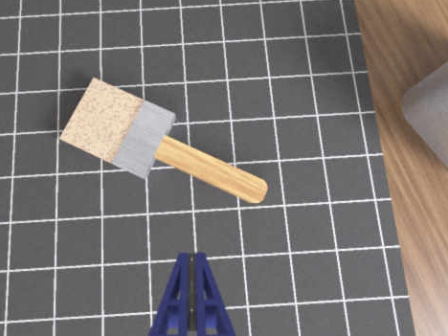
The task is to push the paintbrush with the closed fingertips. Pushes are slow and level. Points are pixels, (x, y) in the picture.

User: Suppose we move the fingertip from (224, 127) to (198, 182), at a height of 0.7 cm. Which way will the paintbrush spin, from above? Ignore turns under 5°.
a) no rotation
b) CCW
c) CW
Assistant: c
